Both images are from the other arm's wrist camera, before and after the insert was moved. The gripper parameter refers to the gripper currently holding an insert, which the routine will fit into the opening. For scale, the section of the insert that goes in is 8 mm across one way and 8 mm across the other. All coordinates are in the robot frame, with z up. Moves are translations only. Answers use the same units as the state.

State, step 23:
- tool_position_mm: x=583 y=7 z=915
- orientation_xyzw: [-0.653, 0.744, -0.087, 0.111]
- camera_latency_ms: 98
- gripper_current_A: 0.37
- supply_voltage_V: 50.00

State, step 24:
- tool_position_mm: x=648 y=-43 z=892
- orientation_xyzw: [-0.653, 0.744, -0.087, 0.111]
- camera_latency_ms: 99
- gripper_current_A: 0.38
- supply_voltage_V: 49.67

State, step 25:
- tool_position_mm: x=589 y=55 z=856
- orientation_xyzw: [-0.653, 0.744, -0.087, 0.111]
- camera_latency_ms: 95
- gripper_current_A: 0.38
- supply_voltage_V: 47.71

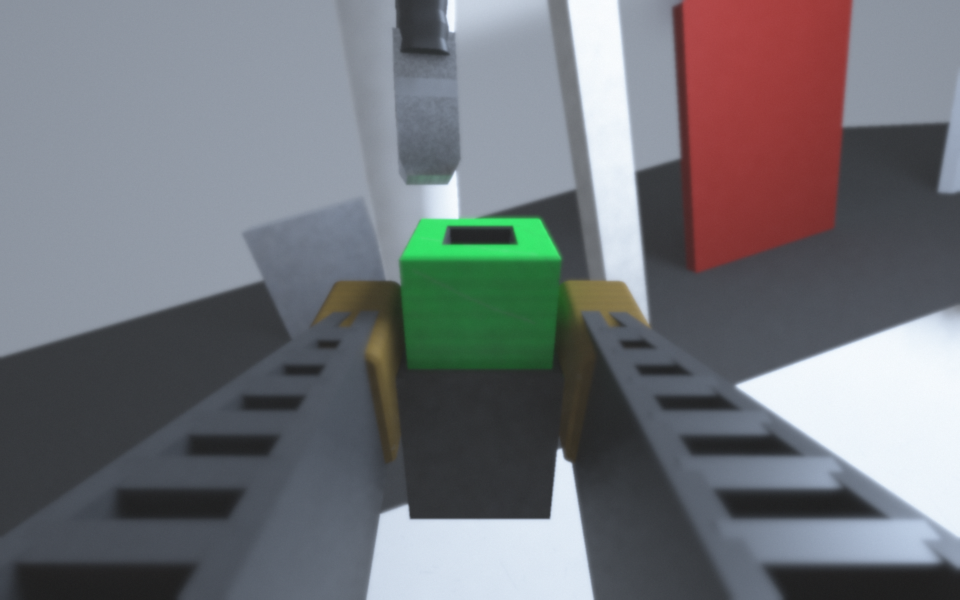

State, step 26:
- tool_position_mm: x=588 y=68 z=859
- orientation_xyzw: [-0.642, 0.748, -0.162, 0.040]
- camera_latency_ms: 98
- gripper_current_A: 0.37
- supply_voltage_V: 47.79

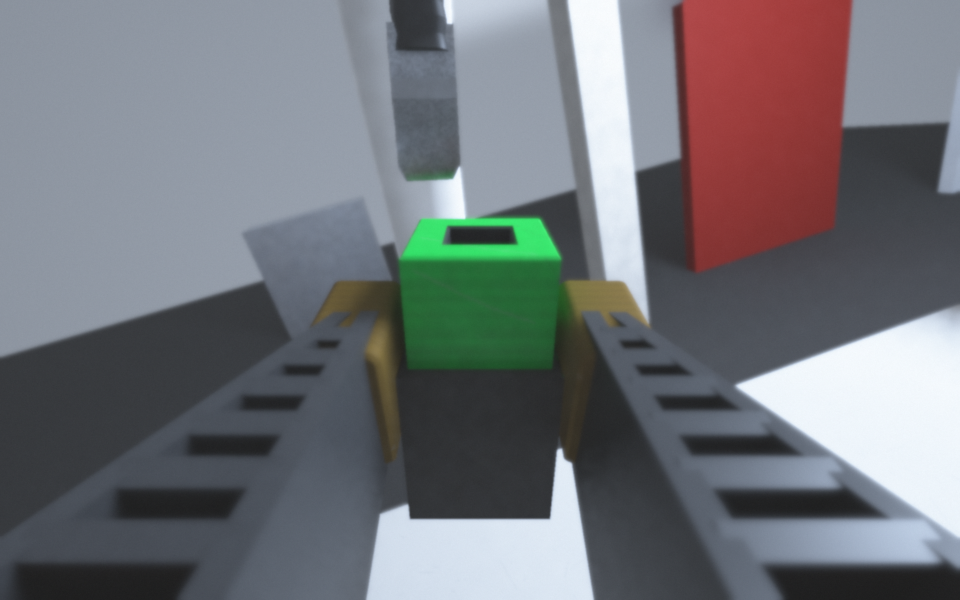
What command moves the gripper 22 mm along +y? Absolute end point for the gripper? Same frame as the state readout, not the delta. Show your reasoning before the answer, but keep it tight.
Now at x=588 y=68 z=859
Move by x=0 y=22 z=0
x: 588 + 0 = 588
y: 68 + 22 = 90
z: 859 + 0 = 859
So: x=588 y=90 z=859
